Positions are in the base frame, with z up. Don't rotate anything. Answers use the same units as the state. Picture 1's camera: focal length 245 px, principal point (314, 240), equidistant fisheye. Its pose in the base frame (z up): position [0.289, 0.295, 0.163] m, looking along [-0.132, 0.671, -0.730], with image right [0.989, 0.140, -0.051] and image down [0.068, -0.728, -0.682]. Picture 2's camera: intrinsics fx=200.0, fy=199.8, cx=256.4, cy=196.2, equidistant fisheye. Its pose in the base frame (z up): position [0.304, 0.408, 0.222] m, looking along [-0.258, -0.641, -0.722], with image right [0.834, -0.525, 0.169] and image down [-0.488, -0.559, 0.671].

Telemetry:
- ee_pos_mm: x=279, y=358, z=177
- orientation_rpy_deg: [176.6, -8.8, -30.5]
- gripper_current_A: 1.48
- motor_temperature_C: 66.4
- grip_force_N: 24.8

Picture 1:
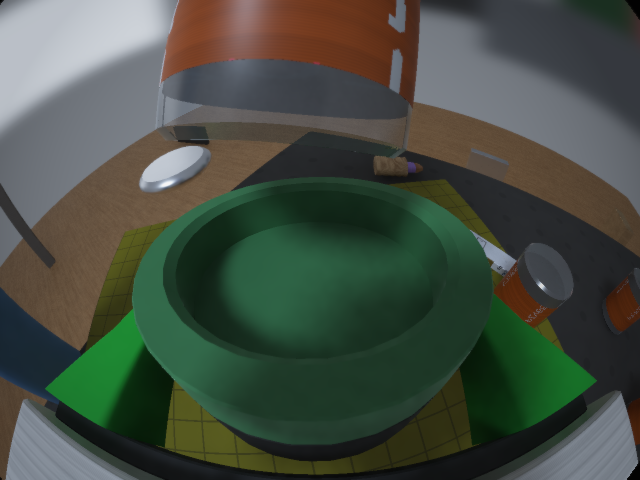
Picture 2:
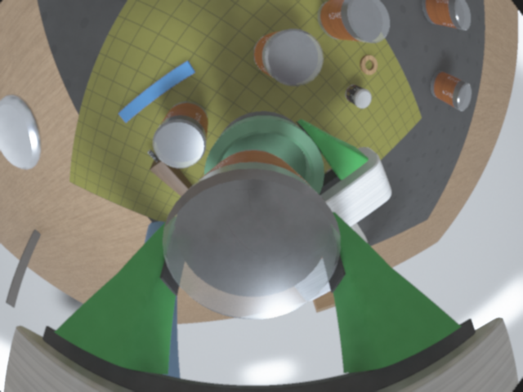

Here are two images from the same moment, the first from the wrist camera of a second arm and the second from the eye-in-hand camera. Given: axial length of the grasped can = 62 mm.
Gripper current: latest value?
1.48 A

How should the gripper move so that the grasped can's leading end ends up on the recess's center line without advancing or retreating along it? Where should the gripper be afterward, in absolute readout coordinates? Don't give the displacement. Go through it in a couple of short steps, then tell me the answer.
Now at x=279, y=358, z=177
Move by x=6, y=-4, z=1
x: 279 + 6 = 285
y: 358 - 4 = 354
z: 177 + 1 = 178
Answer: x=285, y=354, z=178
